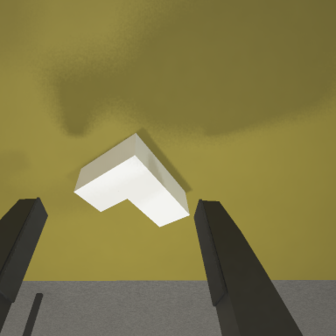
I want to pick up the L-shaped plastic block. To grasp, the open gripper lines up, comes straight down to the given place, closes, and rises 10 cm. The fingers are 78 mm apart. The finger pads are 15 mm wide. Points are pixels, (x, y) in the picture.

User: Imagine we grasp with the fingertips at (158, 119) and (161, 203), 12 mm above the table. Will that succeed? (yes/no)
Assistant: no
